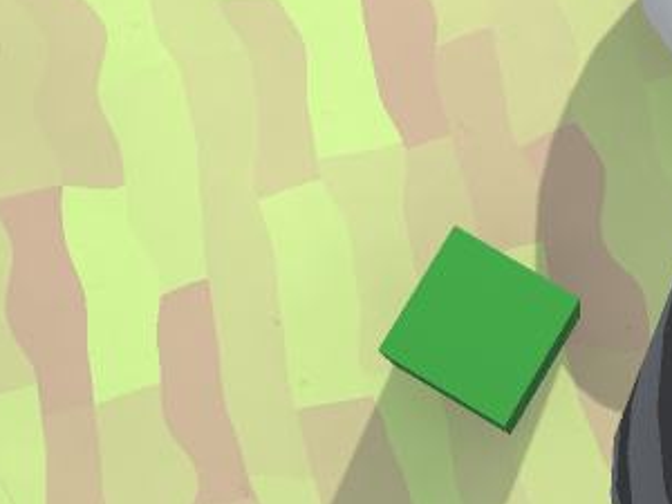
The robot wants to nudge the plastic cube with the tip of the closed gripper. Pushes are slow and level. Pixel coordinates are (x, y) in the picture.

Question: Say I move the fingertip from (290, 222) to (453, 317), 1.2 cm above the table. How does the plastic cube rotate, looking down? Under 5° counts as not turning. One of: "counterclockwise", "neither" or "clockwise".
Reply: neither
